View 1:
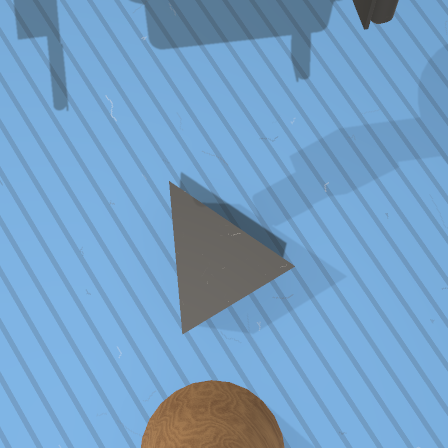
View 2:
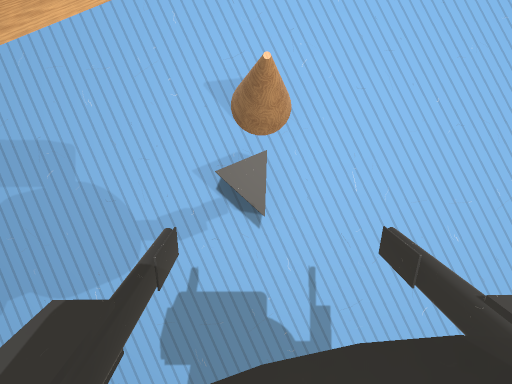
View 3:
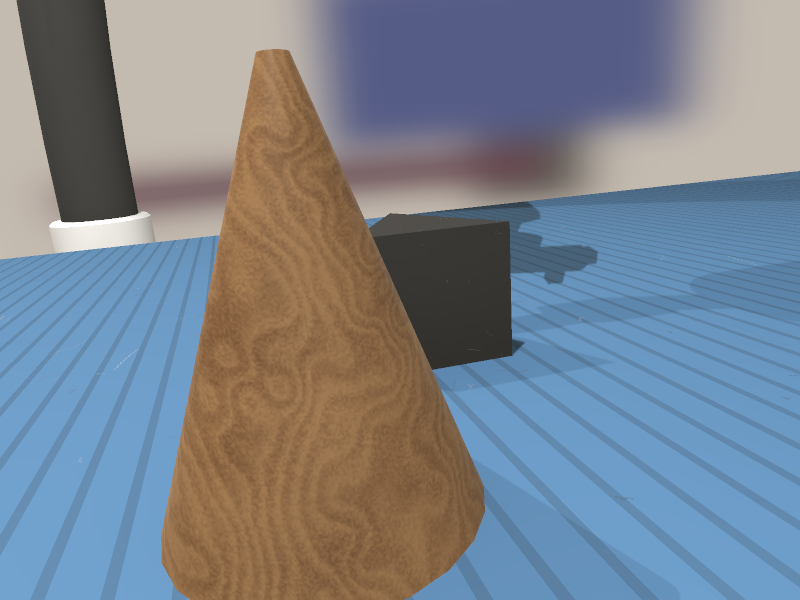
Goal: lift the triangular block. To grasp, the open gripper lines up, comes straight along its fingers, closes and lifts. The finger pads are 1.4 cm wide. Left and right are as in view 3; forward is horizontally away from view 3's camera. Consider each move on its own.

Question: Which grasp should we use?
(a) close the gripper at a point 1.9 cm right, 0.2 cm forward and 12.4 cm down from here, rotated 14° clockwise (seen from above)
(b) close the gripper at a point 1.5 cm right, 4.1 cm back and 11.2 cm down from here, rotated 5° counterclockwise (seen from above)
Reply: (b)
